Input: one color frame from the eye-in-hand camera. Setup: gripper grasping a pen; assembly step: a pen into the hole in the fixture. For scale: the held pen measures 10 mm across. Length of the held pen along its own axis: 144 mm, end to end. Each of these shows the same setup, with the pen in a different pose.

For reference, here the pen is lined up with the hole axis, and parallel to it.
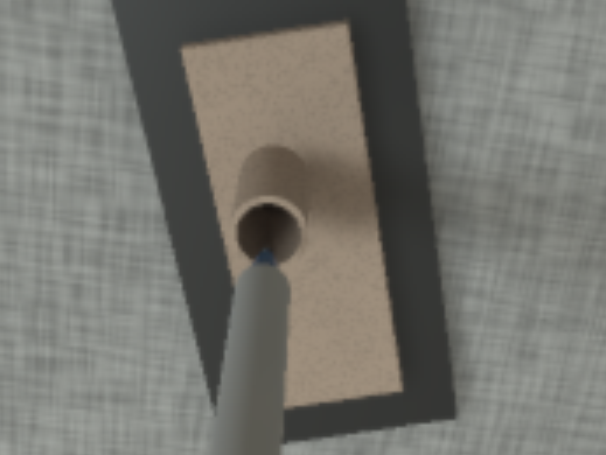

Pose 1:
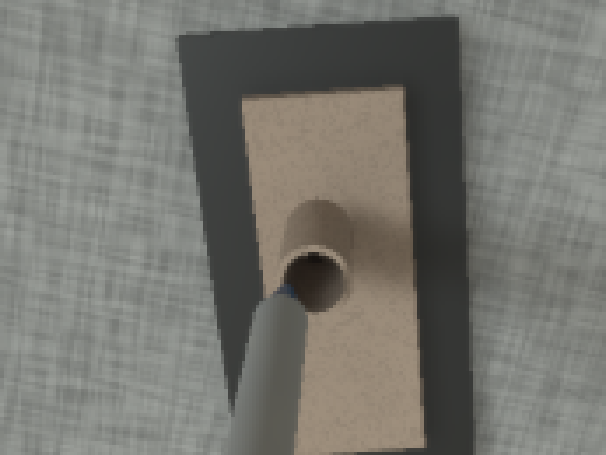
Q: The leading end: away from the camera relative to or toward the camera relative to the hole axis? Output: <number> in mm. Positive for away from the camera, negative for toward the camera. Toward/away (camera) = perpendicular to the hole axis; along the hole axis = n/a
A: -2.3
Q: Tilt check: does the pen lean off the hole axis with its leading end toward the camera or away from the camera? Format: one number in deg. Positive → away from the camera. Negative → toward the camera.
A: 0.0
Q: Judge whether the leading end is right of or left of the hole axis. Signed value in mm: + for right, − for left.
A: -5.4
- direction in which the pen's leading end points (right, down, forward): [-0.04, -0.47, 0.88]

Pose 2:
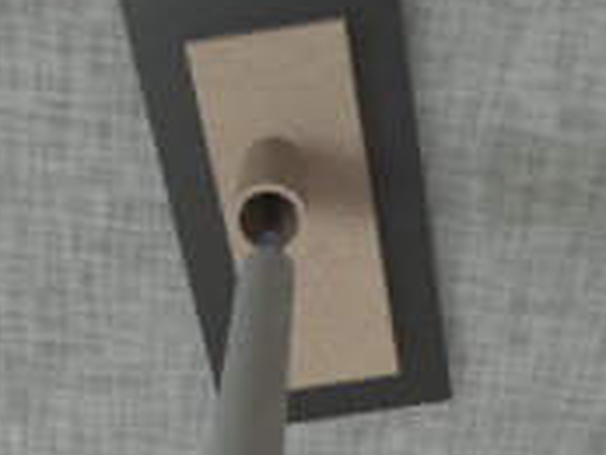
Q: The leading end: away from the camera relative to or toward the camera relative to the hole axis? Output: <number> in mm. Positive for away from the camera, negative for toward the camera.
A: -6.0
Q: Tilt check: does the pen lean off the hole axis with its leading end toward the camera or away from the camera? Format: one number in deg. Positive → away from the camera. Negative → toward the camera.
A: -1.9
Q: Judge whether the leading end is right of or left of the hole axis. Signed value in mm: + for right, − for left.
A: 0.7
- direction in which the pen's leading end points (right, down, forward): [-0.06, -0.55, 0.83]

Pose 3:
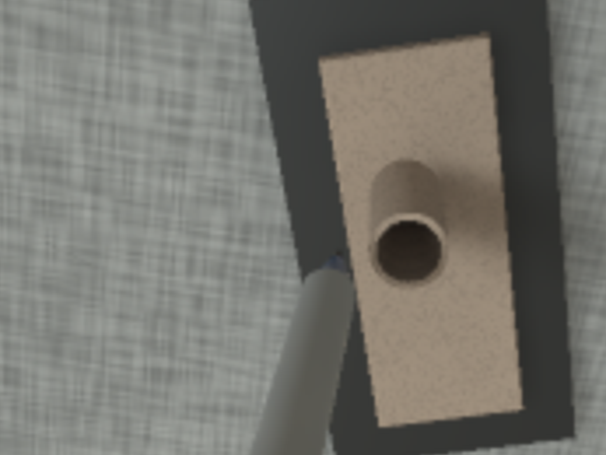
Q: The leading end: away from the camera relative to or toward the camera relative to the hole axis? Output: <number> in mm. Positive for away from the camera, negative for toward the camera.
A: 0.0
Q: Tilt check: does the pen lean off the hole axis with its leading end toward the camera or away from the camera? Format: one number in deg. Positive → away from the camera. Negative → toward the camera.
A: 0.2
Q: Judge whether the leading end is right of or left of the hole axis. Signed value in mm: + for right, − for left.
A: -13.8
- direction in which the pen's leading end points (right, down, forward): [0.04, -0.52, 0.86]

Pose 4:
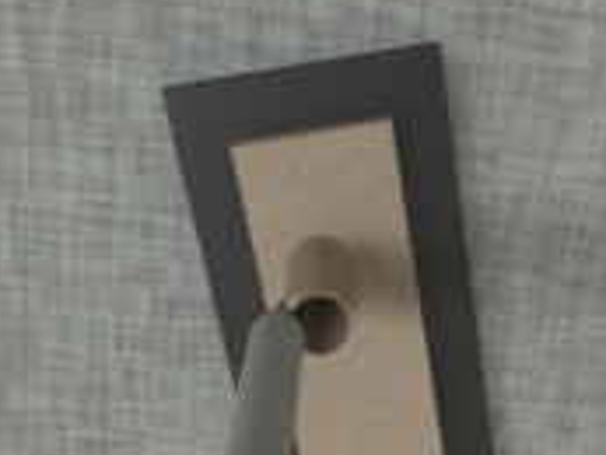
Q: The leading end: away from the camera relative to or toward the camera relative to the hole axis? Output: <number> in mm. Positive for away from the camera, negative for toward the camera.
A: -6.7
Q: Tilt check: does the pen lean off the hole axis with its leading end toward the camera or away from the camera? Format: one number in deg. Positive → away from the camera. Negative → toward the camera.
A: 2.8
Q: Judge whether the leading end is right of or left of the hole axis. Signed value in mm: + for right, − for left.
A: -7.7
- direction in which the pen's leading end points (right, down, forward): [-0.05, -0.44, 0.89]
